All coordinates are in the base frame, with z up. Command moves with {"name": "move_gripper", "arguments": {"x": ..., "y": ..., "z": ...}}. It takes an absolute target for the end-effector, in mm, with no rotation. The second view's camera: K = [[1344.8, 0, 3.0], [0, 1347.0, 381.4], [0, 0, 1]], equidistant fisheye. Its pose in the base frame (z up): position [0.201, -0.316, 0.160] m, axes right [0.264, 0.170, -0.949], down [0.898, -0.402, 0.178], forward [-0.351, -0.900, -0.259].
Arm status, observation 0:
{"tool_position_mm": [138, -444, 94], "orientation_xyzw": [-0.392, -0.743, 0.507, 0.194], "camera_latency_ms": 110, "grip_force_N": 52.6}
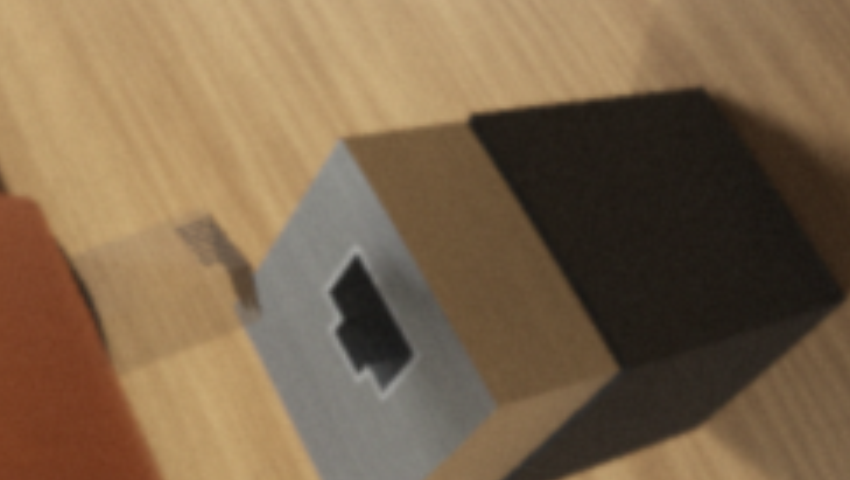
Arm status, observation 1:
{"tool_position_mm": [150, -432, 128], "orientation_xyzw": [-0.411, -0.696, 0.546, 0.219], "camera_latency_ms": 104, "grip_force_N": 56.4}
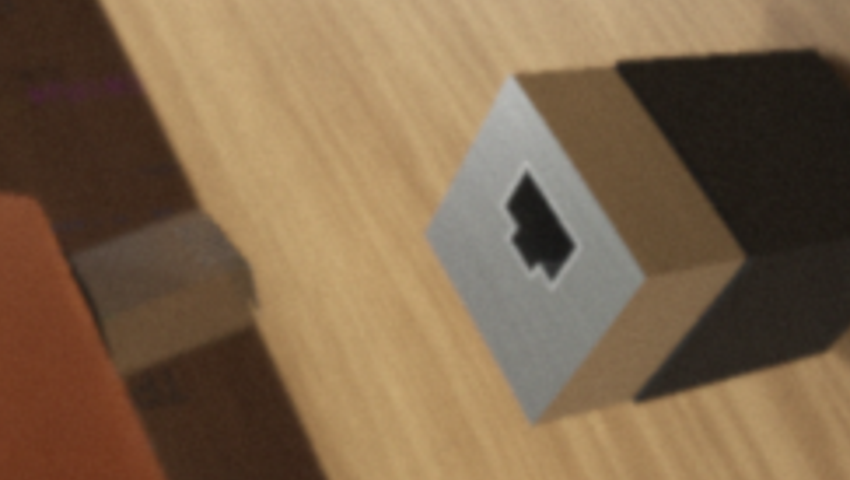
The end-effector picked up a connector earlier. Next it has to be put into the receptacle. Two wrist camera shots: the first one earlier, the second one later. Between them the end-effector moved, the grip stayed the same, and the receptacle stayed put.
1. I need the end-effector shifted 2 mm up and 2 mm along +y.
{"name": "move_gripper", "arguments": {"x": 150, "y": -430, "z": 130}}
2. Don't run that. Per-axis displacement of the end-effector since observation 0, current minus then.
[12, 12, 34]
